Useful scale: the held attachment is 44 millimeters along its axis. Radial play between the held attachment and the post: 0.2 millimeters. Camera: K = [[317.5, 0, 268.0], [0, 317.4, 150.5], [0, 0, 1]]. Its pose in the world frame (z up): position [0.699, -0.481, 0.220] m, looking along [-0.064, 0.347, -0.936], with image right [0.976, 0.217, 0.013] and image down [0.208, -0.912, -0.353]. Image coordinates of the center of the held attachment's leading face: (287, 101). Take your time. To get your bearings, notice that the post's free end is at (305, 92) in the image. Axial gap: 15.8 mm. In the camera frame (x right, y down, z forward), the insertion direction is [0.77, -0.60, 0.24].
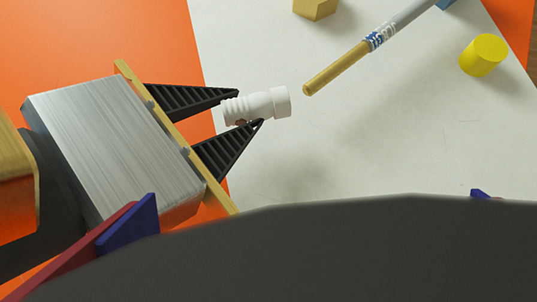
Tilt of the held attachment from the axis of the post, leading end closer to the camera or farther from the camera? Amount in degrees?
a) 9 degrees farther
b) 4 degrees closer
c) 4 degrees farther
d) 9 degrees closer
d
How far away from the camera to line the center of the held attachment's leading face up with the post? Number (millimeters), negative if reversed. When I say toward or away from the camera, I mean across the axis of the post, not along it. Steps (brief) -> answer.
Leading end at (287, 101), post at (305, 92)
Gap along the axis ≈ 15.8 mm
Pushed straight on, it lands at (304, 88)
Its miss has a component of 2.2 px closer to the camera
Scale that way ≈ 0.64 px/mm
Offset = 2.2 / 0.64 = 3.4 mm
Answer: +3.4
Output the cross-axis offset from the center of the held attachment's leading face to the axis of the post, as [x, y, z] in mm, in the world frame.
[0.7, -0.6, -4.0]
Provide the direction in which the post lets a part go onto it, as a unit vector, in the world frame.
[0.61, 0.79, 0.00]
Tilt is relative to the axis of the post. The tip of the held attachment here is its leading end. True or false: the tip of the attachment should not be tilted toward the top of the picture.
False
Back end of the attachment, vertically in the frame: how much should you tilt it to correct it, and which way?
25°, down
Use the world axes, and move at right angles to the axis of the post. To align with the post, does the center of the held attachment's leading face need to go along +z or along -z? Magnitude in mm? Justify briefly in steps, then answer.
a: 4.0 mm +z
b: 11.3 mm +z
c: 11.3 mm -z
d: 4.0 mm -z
Move down in the image ≈ 2.3 mm, along [0.74, -0.57, -0.35]
Move farther from the camera ≈ 3.4 mm, along [-0.28, 0.21, -0.94]
z: 2.3 × -0.35 + 3.4 × -0.94 = -4.0 mm
Answer: d
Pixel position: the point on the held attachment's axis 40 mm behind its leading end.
(228, 112)
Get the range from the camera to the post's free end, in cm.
22.5 cm
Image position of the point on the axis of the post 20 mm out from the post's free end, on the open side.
(283, 108)
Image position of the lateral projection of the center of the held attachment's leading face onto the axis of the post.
(287, 105)
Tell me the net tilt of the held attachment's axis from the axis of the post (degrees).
27 degrees
